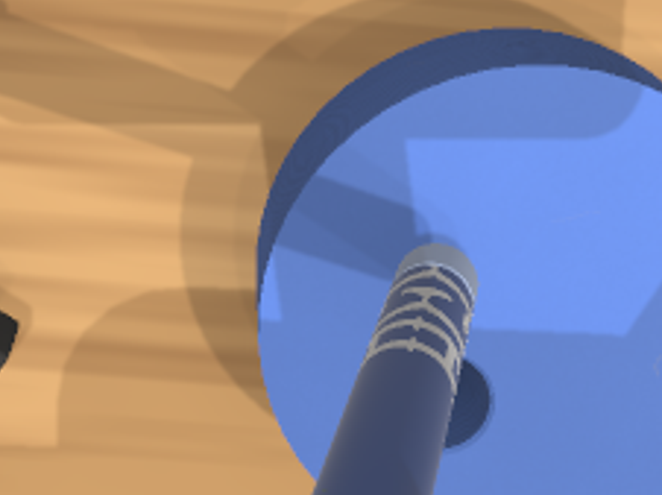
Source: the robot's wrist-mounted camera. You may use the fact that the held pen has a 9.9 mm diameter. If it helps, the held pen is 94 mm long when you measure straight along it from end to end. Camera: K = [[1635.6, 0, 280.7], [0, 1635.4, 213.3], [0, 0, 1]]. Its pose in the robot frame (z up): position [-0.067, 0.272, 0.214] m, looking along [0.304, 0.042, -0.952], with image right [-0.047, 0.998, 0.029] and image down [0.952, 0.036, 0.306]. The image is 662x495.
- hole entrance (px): (438, 404)
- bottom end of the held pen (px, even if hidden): (437, 280)
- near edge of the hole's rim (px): (424, 358)
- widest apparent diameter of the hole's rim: 104 px
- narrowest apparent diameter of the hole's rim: 95 px
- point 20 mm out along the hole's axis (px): (459, 475)
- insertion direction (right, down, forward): [-0.03, -0.31, 0.95]
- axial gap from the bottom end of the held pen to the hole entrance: 8.2 mm
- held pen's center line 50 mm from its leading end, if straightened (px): (503, 470)
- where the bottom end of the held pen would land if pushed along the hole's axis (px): (429, 257)
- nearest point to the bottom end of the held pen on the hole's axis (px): (446, 431)
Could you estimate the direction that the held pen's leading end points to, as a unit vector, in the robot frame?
[0.02, 0.21, -0.98]
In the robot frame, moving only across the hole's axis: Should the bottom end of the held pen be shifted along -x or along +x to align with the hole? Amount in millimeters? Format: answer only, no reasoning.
+x, 19.8 mm
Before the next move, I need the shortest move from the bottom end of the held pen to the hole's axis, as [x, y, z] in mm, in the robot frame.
[19.8, 2.7, 0.0]
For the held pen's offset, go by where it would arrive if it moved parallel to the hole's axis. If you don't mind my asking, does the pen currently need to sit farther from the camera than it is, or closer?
farther
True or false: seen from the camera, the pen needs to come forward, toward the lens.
False
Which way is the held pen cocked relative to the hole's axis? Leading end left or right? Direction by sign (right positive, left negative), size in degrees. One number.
11
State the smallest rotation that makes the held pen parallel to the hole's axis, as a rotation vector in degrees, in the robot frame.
[-12, 1, 0]
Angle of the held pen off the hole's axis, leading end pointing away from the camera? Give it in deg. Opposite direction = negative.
5
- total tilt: 12°
